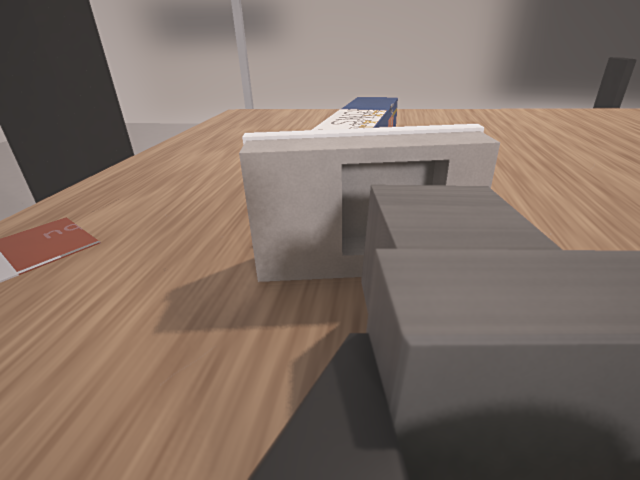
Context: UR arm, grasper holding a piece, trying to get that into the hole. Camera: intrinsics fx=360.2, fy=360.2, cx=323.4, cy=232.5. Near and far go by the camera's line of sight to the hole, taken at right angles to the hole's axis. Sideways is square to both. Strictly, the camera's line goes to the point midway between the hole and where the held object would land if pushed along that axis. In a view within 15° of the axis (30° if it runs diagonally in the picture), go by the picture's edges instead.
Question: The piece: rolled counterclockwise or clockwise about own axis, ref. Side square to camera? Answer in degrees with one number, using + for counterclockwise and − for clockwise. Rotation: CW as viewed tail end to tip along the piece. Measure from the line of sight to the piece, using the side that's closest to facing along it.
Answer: -33
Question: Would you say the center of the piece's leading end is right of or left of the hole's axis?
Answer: Right
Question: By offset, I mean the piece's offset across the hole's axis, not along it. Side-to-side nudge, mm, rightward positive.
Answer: -5 mm
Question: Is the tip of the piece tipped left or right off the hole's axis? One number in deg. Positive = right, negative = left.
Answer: 0
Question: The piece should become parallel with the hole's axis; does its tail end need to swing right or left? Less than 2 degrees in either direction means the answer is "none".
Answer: none
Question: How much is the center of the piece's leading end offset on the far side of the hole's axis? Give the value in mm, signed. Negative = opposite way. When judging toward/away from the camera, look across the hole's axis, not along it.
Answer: 5
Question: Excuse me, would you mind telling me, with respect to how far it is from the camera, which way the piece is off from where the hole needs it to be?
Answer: Too far from the camera
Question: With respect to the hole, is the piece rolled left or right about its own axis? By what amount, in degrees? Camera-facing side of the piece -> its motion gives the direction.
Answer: 3 degrees right
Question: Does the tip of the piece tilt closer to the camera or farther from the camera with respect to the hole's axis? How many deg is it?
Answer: 0 degrees
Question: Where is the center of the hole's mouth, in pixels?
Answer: (392, 210)
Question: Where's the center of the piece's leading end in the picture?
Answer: (419, 235)
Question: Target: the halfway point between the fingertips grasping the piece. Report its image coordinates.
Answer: (488, 355)
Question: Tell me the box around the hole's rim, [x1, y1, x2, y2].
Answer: [341, 159, 449, 255]
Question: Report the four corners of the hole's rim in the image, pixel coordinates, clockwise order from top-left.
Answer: (341, 163), (449, 159), (436, 251), (342, 255)
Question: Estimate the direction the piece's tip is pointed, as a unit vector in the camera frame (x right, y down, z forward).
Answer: [-0.04, -0.48, 0.87]
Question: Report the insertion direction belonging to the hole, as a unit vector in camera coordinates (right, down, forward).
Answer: [-0.04, -0.48, 0.87]
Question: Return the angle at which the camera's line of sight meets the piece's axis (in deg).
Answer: 34
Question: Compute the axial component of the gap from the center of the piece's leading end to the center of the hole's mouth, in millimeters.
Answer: 19
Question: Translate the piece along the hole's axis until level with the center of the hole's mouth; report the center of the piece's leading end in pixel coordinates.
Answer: (407, 213)
